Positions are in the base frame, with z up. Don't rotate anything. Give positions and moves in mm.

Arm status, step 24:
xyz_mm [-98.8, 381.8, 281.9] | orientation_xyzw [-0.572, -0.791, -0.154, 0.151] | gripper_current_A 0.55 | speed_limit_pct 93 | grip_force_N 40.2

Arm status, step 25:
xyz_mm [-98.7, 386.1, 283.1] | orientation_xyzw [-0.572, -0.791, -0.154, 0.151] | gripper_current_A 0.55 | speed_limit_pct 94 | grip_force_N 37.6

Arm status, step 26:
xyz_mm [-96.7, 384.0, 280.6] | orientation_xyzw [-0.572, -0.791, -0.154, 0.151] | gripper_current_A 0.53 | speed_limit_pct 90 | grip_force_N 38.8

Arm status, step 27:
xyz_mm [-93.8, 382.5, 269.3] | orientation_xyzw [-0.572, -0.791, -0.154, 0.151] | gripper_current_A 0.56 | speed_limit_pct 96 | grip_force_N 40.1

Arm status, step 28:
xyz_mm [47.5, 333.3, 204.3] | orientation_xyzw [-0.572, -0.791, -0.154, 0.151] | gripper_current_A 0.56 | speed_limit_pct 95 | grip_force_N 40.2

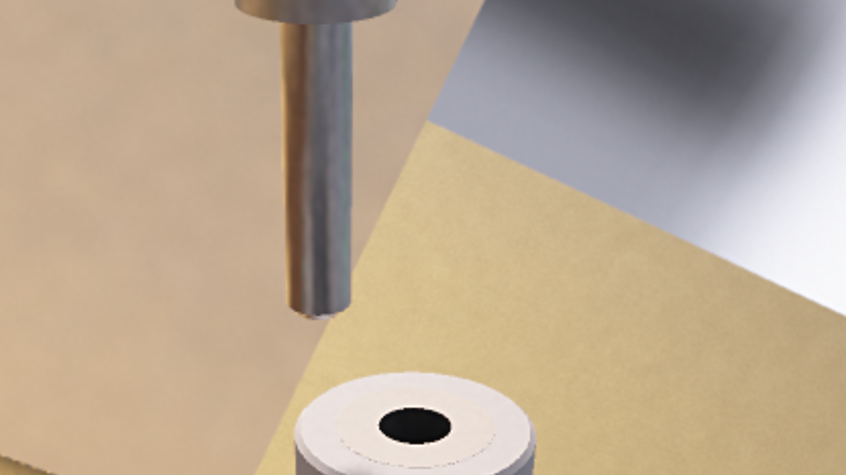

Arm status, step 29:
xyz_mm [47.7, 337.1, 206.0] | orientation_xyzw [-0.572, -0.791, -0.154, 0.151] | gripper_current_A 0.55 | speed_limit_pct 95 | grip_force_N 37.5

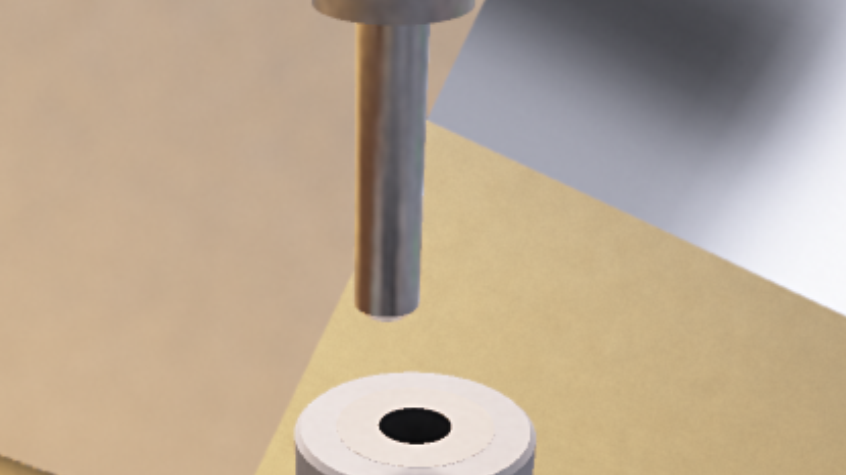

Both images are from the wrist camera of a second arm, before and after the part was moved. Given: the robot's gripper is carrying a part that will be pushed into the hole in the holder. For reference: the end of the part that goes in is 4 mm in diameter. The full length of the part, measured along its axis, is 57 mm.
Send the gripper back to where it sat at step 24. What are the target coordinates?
[-98.8, 381.8, 281.9]

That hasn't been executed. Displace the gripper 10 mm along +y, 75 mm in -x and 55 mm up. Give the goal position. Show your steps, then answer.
Now at [47.7, 337.1, 206.0]
Move by [-75.0, 10.0, 55.0]
x: 47.7 - 75.0 = -27.3
y: 337.1 + 10.0 = 347.1
z: 206.0 + 55.0 = 261.0
Answer: [-27.3, 347.1, 261.0]
